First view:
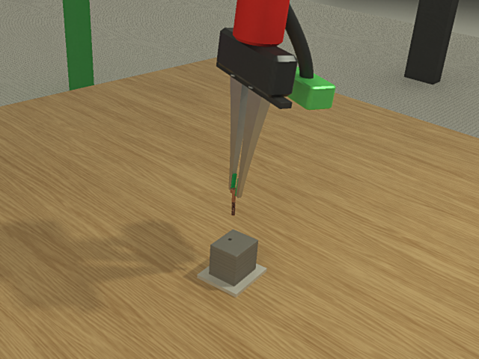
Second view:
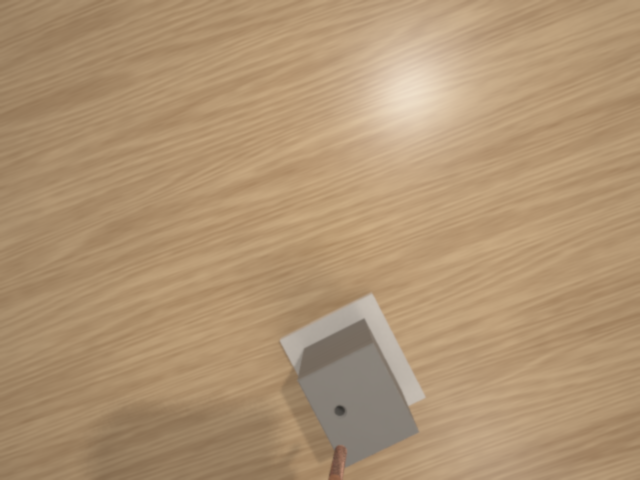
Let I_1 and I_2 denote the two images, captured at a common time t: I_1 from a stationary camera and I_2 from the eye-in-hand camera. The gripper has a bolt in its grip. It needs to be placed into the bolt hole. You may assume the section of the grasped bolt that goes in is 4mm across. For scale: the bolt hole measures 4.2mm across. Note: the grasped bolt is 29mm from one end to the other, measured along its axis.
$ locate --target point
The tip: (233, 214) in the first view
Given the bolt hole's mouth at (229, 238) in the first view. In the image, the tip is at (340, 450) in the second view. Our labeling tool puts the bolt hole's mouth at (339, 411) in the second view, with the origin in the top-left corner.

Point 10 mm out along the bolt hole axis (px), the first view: (230, 230)
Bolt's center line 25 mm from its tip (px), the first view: (233, 192)
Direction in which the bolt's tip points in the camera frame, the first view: [-0.03, 0.94, 0.33]
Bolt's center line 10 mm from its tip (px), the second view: (337, 470)
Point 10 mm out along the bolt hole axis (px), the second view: (340, 425)
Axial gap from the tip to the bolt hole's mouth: 28.6 mm
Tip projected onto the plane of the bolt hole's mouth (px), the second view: (338, 405)
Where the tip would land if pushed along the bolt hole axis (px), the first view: (231, 238)
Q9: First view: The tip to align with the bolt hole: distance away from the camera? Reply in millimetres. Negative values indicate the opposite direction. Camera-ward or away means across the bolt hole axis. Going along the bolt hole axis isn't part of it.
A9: -1.4
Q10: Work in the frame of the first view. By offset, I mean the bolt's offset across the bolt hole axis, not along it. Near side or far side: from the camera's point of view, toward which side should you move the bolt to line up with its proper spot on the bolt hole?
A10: Near side
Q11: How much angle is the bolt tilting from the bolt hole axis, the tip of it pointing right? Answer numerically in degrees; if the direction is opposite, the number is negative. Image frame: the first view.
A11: 2
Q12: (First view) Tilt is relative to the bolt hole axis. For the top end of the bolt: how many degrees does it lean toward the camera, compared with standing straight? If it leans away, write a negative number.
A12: -8°
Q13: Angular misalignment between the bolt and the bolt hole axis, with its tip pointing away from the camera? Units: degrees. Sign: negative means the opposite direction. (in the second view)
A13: 2
